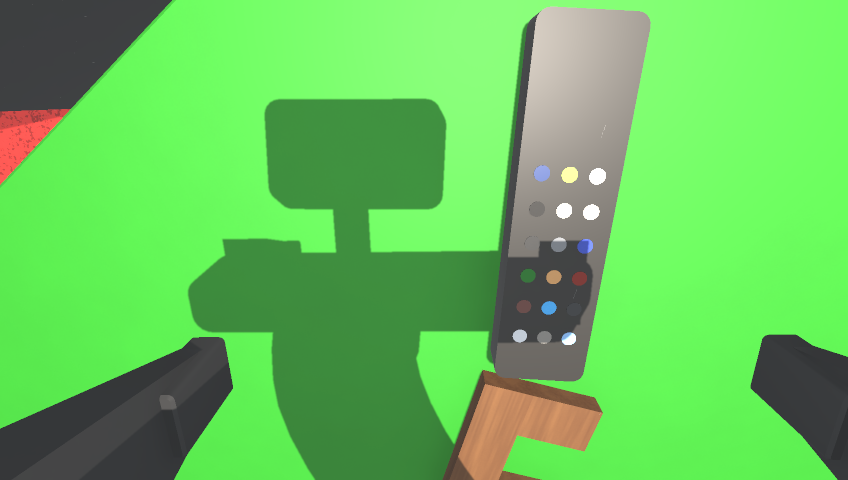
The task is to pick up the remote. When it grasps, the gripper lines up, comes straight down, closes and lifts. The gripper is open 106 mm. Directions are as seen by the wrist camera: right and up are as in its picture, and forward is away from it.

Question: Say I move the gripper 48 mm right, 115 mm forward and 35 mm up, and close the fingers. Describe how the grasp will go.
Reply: It's held firmly, and lifts cleanly.

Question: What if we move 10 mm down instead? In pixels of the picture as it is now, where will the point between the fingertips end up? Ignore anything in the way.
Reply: (487, 411)

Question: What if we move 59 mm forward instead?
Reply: (462, 313)

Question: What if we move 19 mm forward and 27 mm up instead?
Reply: (476, 233)

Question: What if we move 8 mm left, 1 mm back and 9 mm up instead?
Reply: (449, 317)
